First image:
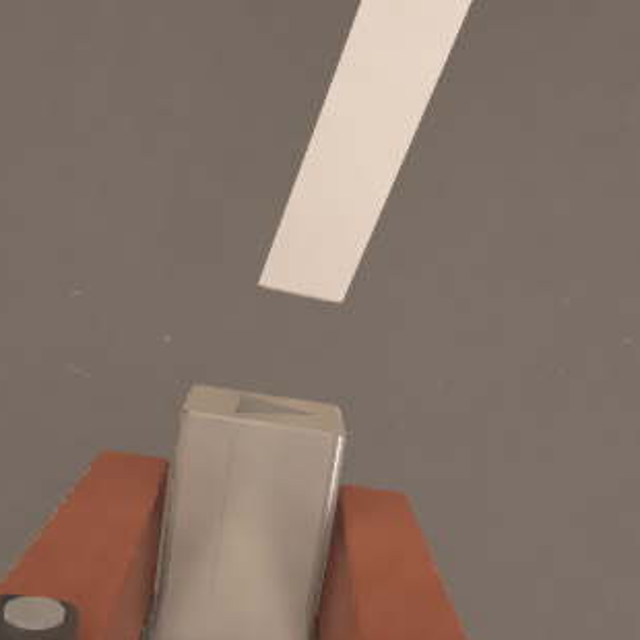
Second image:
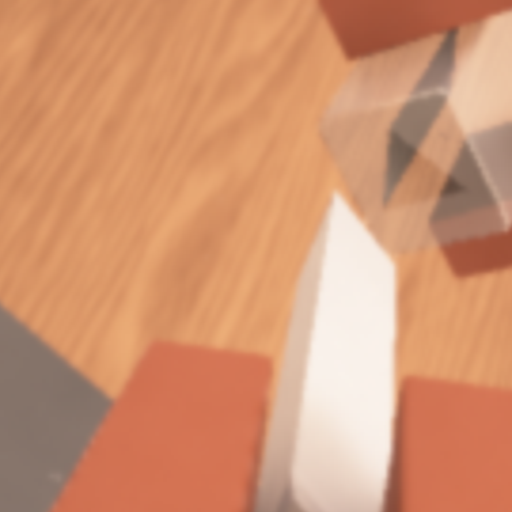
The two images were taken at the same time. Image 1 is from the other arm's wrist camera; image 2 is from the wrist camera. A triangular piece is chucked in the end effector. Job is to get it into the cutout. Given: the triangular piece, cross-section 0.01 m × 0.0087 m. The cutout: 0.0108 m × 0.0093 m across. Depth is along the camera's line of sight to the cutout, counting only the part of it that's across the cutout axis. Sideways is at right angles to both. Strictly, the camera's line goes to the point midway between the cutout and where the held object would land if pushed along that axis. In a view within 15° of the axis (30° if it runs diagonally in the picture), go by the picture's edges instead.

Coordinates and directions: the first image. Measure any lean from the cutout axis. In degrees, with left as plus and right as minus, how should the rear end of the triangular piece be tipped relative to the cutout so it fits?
+11°
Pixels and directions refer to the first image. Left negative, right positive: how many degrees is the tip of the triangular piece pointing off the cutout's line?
-11°
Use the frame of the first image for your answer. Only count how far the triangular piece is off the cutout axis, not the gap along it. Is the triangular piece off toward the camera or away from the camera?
away from the camera
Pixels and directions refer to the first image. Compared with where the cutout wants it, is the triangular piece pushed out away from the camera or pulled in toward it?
Pushed out
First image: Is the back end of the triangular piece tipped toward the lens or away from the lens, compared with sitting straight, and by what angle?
Toward the lens, 25°
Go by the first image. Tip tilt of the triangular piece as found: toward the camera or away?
As found, the tip is tilted 25° away from the camera.
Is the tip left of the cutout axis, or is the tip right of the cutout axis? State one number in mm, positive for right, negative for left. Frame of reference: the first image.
1.3
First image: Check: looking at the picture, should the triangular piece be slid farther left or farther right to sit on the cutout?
Farther left
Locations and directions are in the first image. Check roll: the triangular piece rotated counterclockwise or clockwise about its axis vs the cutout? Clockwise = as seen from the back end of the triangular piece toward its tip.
clockwise
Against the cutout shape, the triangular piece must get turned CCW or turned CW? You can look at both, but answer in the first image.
CCW
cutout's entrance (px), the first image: (265, 407)
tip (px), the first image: (294, 284)
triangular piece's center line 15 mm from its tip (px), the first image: (341, 164)
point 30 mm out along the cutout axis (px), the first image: (305, 133)
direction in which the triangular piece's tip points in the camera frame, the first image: [-0.32, 0.71, 0.63]
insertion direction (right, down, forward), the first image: [-0.15, 0.95, 0.27]
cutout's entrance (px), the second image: (413, 177)
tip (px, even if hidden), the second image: (343, 244)
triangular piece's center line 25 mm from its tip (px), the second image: (334, 315)
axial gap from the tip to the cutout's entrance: 14.0 mm
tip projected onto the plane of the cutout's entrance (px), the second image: (386, 172)
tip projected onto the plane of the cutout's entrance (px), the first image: (276, 404)
